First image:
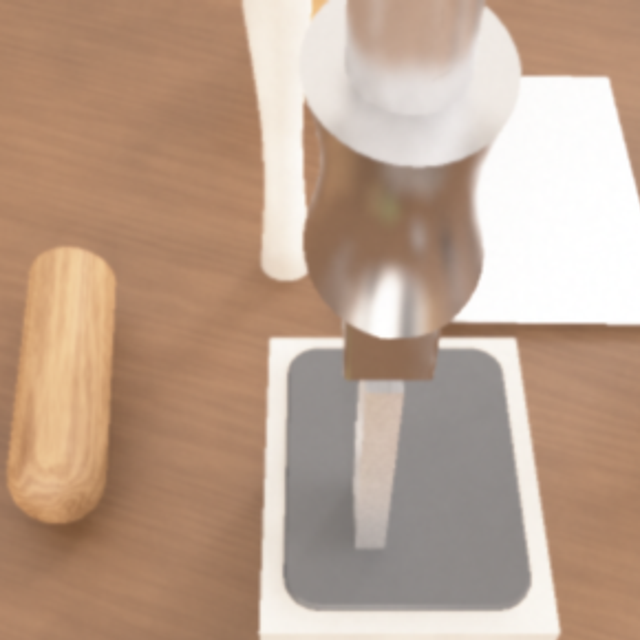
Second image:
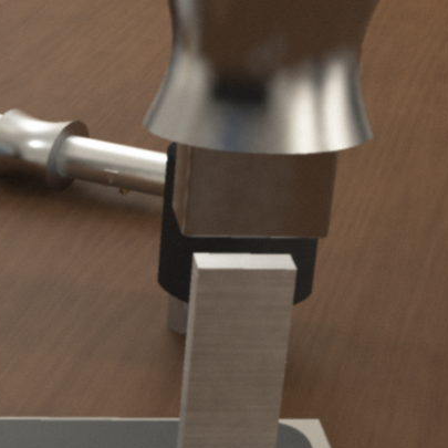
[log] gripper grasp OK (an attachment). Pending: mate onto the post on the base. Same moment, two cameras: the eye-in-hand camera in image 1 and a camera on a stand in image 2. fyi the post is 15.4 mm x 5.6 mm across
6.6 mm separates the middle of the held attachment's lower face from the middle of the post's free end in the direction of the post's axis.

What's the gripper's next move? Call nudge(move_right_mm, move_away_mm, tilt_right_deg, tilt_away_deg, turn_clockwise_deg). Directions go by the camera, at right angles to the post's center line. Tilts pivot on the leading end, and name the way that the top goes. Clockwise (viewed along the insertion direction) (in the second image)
nudge(0.0, 0.0, 0, 0, 0)
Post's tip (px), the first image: [382, 354]
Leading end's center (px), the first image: [385, 323]
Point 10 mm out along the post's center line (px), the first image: [387, 306]
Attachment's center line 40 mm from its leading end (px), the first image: [409, 60]
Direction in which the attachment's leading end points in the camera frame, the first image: [0.00, 0.52, 0.86]
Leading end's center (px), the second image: [248, 222]
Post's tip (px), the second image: [244, 261]
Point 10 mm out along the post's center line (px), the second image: [250, 201]
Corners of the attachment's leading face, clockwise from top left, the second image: [171, 205], [312, 207], [329, 239], [181, 237]
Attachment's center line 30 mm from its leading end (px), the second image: [267, 31]
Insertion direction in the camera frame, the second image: [-0.03, 0.90, 0.44]
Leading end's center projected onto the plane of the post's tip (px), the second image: [244, 261]
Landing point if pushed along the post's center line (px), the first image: [382, 354]
